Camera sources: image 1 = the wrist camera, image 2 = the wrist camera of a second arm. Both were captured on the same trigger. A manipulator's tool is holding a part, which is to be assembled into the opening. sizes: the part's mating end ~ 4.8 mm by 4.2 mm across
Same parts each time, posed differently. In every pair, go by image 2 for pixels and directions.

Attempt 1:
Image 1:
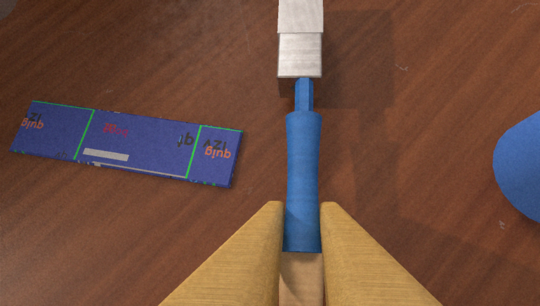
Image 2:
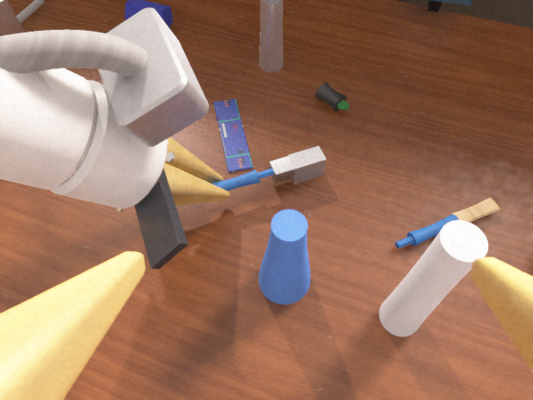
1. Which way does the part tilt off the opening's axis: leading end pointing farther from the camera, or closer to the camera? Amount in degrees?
0 deg
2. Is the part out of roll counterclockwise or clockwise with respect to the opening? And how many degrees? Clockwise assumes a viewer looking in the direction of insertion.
0 deg
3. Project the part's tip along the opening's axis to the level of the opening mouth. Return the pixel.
(272, 171)

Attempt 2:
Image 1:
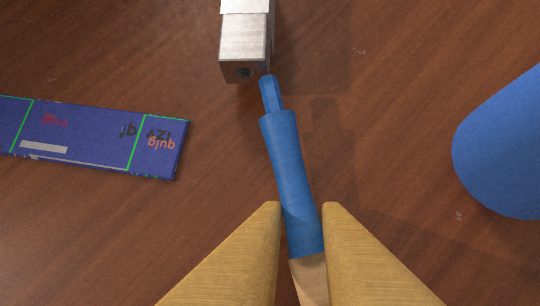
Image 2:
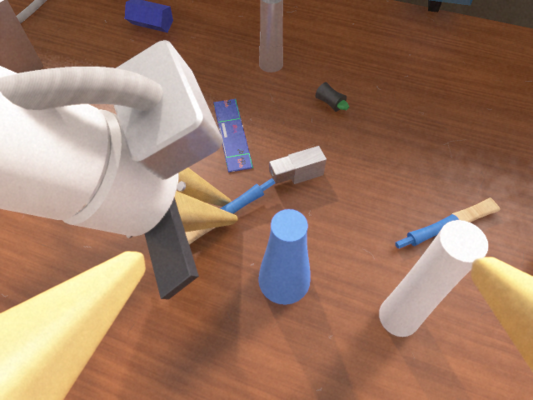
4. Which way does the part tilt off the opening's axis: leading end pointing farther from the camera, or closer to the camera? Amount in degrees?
2 deg farther
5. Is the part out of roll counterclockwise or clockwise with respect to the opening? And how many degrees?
0 deg
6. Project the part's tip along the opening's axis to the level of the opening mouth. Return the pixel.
(275, 180)

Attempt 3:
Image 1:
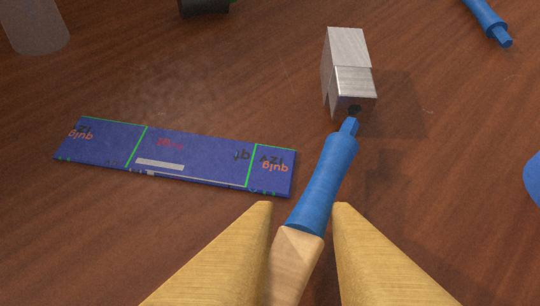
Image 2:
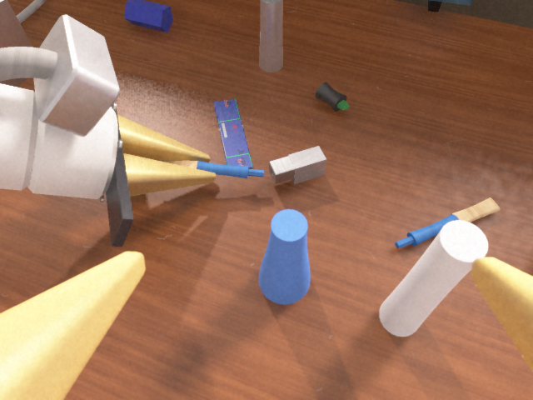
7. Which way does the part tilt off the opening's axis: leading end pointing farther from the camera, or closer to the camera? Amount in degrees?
8 deg closer
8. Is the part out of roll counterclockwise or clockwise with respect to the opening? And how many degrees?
7 deg counterclockwise
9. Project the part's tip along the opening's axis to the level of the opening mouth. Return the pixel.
(271, 171)

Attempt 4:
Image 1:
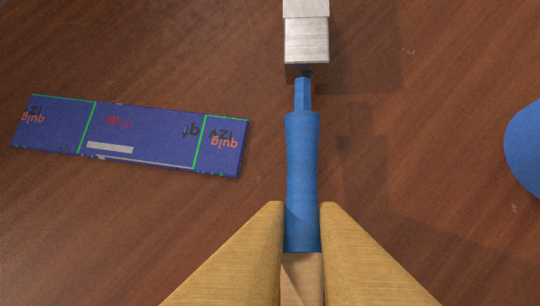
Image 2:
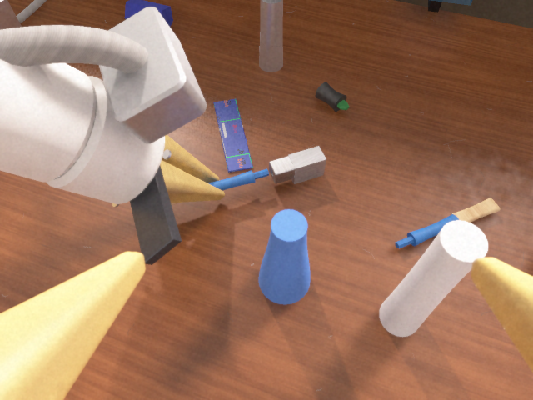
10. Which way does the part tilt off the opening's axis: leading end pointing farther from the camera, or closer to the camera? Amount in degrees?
0 deg
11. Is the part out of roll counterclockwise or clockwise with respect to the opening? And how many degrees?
23 deg counterclockwise
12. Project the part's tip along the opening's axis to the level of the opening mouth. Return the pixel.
(271, 171)

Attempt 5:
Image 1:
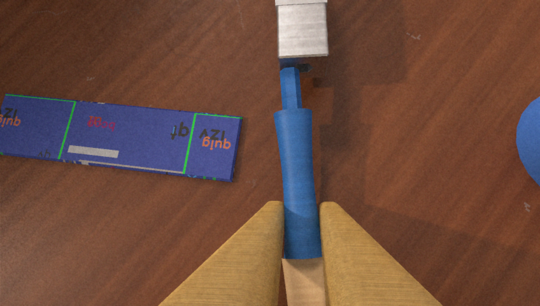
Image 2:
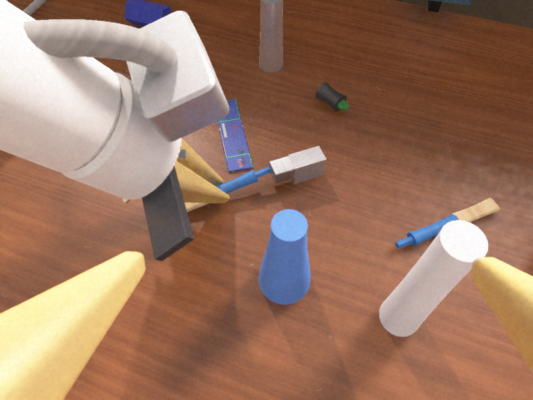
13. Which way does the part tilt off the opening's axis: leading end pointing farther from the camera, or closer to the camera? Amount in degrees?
4 deg closer
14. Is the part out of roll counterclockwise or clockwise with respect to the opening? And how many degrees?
0 deg
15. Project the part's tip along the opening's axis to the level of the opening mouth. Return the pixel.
(270, 169)

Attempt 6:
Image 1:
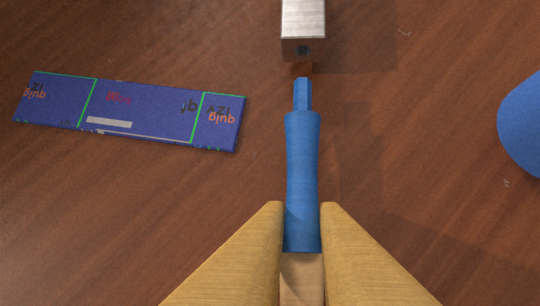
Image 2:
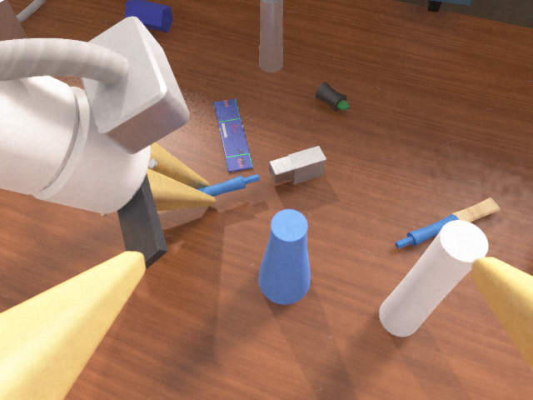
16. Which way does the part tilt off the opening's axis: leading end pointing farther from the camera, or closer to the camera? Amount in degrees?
0 deg
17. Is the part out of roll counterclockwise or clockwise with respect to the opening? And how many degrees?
0 deg
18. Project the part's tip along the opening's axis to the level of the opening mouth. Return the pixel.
(272, 173)
